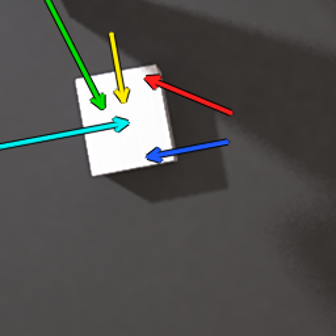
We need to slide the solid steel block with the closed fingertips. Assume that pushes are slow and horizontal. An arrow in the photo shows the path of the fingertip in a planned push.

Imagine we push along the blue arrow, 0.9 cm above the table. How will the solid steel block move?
It slides, and turns clockwise by about 30° (seen from above).
